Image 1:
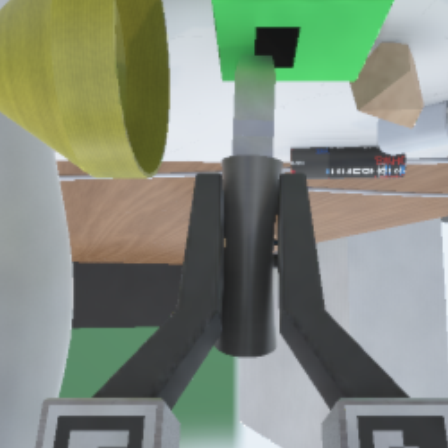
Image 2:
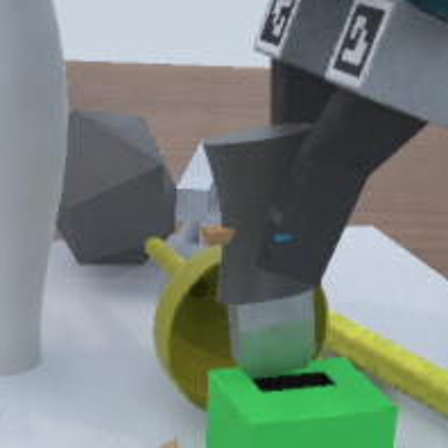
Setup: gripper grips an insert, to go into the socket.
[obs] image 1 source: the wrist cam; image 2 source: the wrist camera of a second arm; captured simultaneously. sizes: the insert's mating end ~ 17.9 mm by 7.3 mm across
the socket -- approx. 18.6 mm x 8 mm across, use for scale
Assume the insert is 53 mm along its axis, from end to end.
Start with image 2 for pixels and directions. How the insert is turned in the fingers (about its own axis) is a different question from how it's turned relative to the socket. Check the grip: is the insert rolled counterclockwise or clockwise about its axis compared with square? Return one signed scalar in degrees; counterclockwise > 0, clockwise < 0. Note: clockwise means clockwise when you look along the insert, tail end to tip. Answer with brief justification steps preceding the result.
Across its tip, its midline runs from [246, 375] to [302, 363]
Square in the fingers, that would run from [246, 375] to [302, 363]
So it's rolled about 0°
Answer: 0
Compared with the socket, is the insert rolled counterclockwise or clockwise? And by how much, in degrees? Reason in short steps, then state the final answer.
Across its tip, its midline runs from [246, 375] to [302, 363]
Matched to the socket, that would run from [246, 375] to [302, 363]
So it's rolled about 0°
Answer: 0°
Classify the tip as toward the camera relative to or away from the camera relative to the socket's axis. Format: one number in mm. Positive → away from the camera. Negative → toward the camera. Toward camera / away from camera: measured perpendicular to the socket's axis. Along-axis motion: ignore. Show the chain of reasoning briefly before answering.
Image 2: tip at [274, 369], socket at [293, 381]
Image 1: tip at [256, 65], socket at [275, 49]
Let g be the gap along the axis, d the offset away from image 2's camera, and s the offset to the right in image 2
s ≈ -4.6 mm
In image 2 it looks 2.5 mm out along the axis: 0.91 g + 0.41 d = 2.5
In image 1 it looks -3.9 mm across the axis (right is positive): -0.9 d + 0.43 s = -3.9
Solving: g = 1.8 mm, d = 2.1 mm
Answer: 2.1
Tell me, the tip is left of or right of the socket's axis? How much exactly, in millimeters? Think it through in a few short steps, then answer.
Tip at [274, 369], socket at [293, 381]
Gap along the axis ≈ 1.9 mm
Pushed straight in, it lands at [273, 376]
Its miss has a component of 19.7 px left
Scale that way ≈ 4.3 px/mm
Offset = 19.7 / 4.3 = 4.6 mm
Answer: Left, 4.6 mm
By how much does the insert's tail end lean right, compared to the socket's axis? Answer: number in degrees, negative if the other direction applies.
-7
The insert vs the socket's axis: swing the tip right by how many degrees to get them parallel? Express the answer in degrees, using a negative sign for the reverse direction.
-7
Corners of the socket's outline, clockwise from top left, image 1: [255, 26], [300, 26], [293, 68], [254, 68]
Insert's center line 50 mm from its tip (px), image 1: [246, 324]
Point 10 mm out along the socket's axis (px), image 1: [276, 99]
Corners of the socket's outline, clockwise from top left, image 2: [249, 378], [323, 371], [337, 384], [261, 392]
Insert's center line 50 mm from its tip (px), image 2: [260, 150]
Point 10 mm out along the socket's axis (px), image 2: [296, 341]
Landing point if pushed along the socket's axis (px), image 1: [255, 56]
